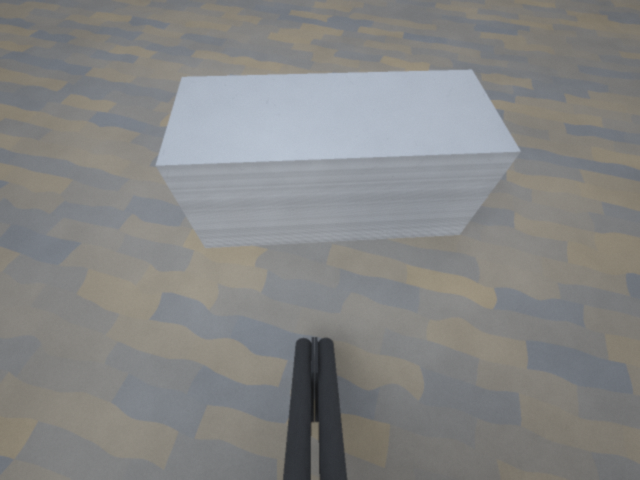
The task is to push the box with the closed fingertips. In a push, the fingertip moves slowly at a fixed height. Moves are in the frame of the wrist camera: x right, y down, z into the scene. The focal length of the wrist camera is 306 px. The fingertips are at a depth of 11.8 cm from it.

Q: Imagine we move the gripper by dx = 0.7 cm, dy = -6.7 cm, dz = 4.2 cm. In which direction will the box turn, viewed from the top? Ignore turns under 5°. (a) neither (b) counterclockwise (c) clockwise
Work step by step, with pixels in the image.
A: The push goes from (314, 360) to (329, 199).
In the image, it goes mostly up.
The center of mass is at (332, 162). Projected to the push's height, it's at (331, 188).
The push's line passes through the center of mass.
Pushing up, through the center of mass, slides it with almost no turn.
Answer: a
